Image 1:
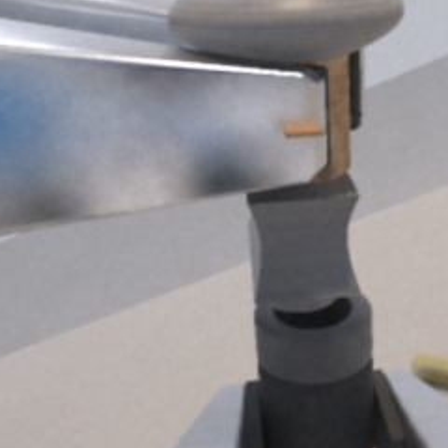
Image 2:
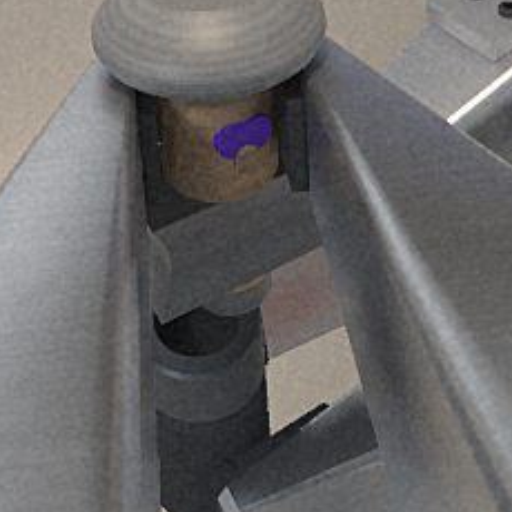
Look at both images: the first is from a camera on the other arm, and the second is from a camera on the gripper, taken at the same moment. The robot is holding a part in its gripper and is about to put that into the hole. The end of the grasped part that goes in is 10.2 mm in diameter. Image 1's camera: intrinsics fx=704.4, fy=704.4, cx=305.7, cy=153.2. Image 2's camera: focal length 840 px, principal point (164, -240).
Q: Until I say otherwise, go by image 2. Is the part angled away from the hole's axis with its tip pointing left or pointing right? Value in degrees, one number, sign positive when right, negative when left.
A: 0
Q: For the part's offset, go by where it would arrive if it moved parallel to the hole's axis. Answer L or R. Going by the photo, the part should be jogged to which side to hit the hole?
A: L
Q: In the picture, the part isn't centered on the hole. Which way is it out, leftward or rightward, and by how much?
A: Rightward, 4.5 mm
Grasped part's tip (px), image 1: (300, 292)
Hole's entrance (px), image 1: (312, 307)
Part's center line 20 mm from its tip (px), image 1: (292, 142)
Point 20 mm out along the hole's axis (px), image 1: (306, 168)
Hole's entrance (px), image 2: (196, 317)
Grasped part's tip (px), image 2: (230, 281)
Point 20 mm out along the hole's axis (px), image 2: (184, 176)
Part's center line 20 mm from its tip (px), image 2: (217, 138)
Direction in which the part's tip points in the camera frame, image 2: [0.09, 0.97, 0.21]
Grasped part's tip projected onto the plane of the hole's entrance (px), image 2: (232, 314)
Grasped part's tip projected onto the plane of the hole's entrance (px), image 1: (302, 325)
